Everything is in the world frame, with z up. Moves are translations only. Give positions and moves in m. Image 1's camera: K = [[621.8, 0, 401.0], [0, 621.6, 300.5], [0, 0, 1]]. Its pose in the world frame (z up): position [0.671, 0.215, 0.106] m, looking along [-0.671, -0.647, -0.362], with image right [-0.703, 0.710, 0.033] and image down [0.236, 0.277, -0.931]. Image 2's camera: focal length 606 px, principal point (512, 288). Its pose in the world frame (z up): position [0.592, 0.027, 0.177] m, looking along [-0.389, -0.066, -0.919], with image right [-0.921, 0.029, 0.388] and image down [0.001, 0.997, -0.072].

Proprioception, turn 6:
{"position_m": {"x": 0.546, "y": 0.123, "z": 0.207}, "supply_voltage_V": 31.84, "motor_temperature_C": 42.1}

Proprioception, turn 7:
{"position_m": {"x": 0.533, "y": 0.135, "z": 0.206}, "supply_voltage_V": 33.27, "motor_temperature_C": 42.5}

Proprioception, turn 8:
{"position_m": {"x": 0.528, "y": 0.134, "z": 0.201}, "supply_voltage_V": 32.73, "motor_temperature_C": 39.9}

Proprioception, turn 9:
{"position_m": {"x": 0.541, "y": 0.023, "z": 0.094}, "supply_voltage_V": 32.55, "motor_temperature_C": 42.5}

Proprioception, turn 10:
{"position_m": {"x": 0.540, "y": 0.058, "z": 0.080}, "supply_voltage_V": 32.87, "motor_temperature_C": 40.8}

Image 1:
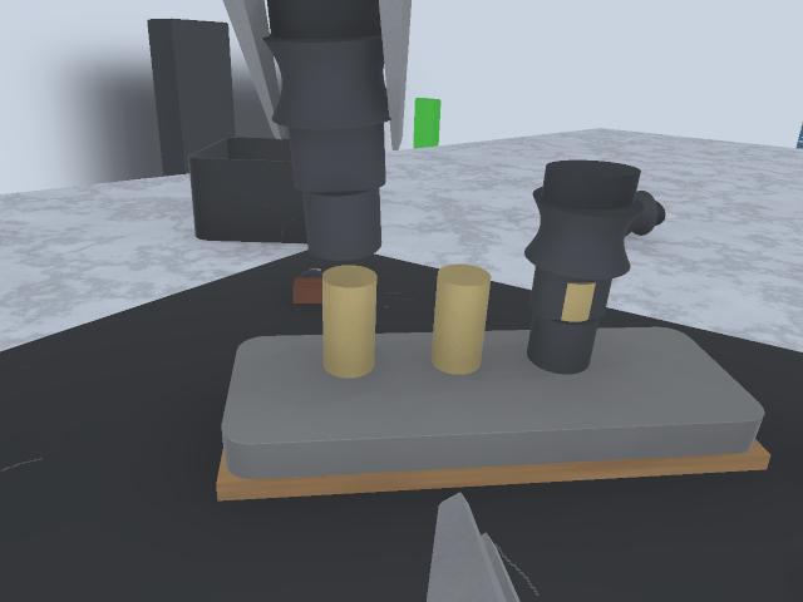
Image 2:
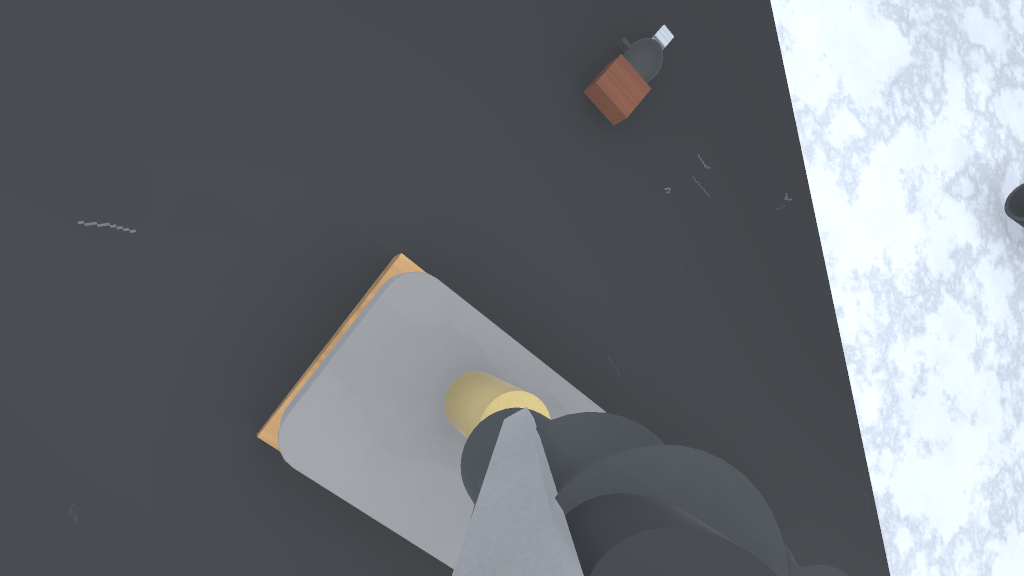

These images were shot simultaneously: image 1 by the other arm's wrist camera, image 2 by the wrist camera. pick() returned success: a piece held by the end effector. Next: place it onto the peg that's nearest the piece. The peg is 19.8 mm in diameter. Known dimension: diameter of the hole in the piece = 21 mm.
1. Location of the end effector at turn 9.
{"x": 0.541, "y": 0.023, "z": 0.094}

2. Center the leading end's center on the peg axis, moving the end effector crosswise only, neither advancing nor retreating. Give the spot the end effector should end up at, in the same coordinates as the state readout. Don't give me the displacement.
{"x": 0.534, "y": 0.054, "z": 0.081}

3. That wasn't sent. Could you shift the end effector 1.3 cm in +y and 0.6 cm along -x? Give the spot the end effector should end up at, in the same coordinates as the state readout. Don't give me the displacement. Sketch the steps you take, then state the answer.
Now at {"x": 0.540, "y": 0.058, "z": 0.080}
Move by {"x": -0.006, "y": 0.013, "z": 0.000}
x: 0.540 - 0.006 = 0.534
y: 0.058 + 0.013 = 0.071
z: 0.080 + 0.000 = 0.080
Answer: {"x": 0.534, "y": 0.071, "z": 0.080}

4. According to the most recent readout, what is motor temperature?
40.8 C
